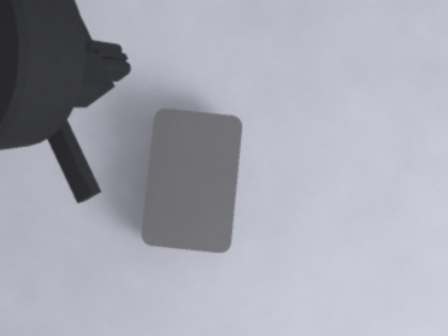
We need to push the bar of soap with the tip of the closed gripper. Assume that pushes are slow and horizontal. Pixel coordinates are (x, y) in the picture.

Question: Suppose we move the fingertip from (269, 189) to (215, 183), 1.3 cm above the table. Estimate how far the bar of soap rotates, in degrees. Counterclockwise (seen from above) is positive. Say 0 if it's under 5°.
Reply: 0

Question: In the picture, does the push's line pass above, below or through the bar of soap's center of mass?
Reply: Through it

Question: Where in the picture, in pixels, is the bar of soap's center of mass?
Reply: (191, 181)
